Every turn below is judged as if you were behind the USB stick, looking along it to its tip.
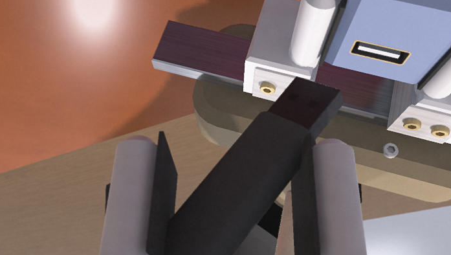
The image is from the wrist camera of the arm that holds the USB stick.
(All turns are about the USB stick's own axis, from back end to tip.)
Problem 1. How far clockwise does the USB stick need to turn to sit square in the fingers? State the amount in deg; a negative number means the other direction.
29
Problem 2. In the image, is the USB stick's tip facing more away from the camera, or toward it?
Away
